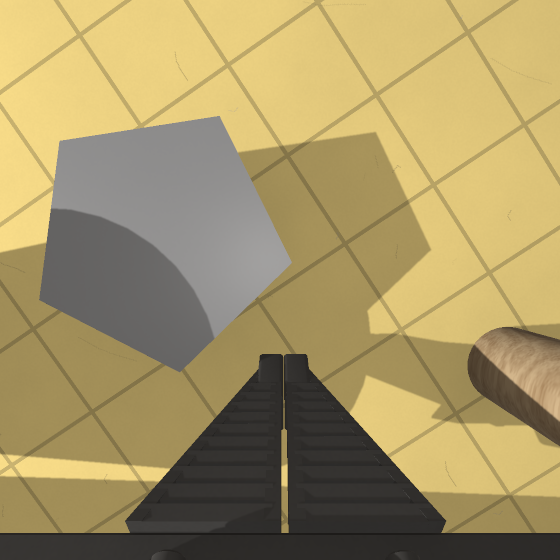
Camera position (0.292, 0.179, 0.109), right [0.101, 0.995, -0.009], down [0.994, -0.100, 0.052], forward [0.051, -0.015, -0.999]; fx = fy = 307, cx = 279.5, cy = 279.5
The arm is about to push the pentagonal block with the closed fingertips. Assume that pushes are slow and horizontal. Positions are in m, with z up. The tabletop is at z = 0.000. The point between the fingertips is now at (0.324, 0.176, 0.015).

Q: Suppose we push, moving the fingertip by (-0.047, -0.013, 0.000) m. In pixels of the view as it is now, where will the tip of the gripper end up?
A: (224, 221)

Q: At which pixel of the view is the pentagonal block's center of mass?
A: (175, 243)

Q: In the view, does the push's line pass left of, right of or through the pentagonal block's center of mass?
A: Right of it

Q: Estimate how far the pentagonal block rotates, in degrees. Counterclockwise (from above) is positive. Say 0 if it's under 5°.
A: 25
